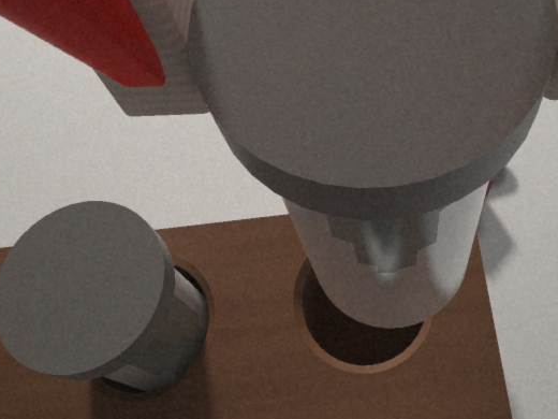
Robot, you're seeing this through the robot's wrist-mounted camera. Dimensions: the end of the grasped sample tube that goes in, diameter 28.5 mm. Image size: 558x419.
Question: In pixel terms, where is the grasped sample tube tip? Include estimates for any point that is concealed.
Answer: (390, 248)
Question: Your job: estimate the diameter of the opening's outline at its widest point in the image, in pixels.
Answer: 130
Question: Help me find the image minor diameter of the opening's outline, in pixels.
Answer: 126
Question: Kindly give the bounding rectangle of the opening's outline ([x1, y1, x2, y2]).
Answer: [301, 234, 427, 364]
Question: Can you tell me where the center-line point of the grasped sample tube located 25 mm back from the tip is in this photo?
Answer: (386, 201)
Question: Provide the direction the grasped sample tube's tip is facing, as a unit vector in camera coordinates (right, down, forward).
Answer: [0.06, 0.50, 0.86]
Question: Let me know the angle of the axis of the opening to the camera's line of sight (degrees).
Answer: 12
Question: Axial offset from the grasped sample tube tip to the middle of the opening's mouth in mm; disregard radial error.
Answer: Can't tell exactly from nearly end-on: probably 48 to 68 mm. A side view would help.
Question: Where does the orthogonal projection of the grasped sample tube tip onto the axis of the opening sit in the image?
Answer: (352, 233)
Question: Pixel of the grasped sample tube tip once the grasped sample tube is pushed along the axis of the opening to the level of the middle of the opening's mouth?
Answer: (392, 308)
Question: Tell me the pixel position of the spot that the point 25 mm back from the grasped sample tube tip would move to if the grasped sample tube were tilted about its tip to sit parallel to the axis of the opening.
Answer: (388, 202)
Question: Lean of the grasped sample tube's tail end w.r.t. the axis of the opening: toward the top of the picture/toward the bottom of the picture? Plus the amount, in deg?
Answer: 0°
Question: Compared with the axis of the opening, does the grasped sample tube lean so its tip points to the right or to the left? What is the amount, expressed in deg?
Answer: 1° right
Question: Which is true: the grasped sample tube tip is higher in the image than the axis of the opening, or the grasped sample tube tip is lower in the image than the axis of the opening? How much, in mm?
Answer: 3.0 mm lower
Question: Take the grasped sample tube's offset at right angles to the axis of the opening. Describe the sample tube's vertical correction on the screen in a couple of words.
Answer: Move it up
